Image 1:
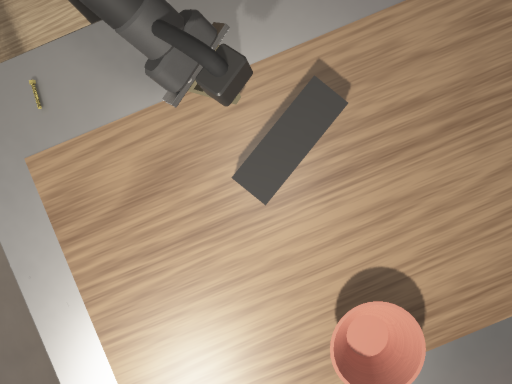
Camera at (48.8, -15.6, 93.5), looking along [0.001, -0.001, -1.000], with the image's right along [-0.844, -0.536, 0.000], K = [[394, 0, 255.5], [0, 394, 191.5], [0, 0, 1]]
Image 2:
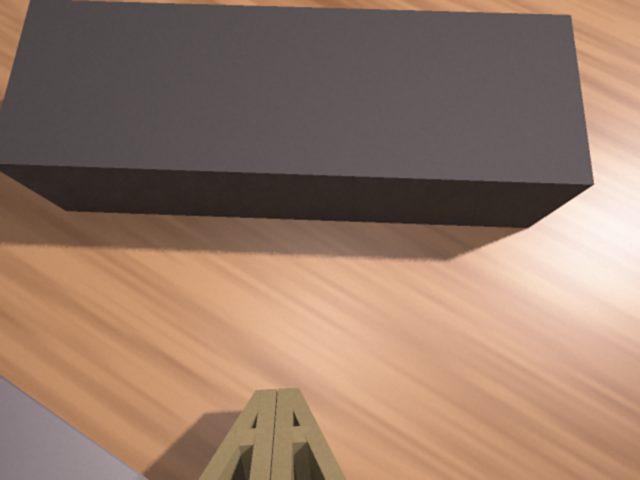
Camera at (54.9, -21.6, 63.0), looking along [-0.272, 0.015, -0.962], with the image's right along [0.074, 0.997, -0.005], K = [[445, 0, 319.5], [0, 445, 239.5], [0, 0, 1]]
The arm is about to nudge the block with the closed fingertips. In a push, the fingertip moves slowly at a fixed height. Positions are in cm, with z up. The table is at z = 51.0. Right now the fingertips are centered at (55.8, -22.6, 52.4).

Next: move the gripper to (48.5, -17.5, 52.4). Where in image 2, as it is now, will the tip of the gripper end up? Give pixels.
(456, 106)

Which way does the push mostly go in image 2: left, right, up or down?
up

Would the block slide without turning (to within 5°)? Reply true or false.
false
